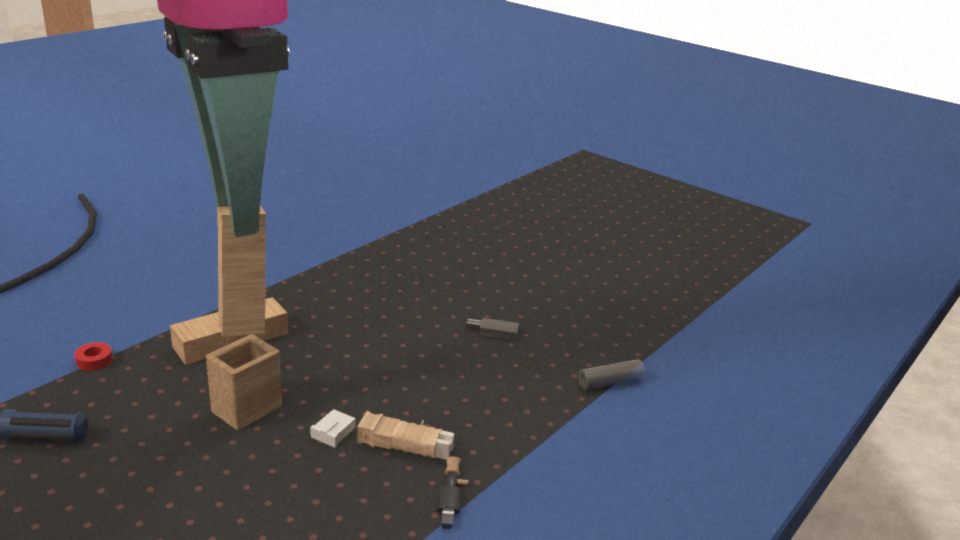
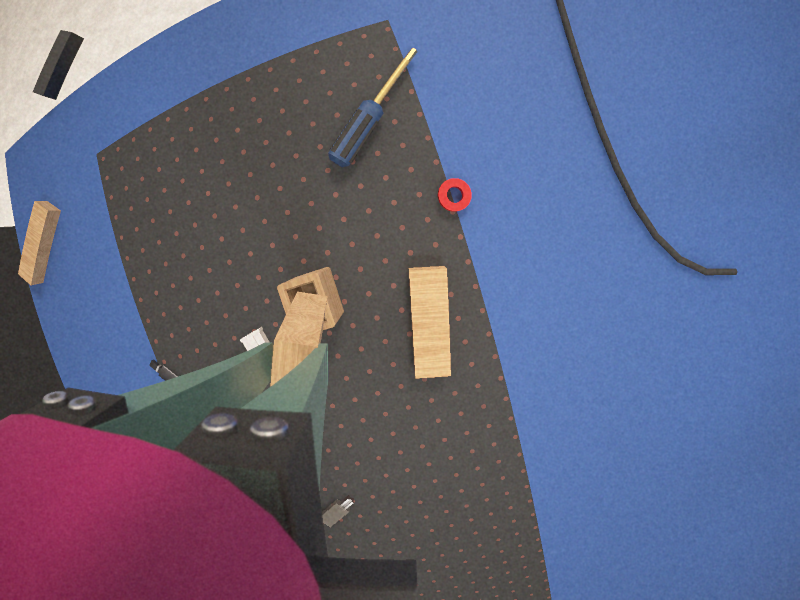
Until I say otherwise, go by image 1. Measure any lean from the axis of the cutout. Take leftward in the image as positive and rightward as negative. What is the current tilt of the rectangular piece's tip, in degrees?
3.8°
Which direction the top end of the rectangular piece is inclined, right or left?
It is inclined to the right.
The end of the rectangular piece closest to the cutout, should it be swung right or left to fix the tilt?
It should be swung right.
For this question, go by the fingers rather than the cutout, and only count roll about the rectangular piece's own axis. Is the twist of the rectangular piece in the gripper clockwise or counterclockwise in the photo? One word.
clockwise
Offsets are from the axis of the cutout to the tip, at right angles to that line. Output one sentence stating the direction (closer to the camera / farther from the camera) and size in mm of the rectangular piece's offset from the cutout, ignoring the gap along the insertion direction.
The rectangular piece is 5.6 mm farther from the camera.
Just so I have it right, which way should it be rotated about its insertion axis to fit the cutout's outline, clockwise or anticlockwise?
Anticlockwise
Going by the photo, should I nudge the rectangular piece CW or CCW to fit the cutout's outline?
Nudge it 27.6° CCW.
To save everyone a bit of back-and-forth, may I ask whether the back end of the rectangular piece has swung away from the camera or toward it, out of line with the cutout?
Away
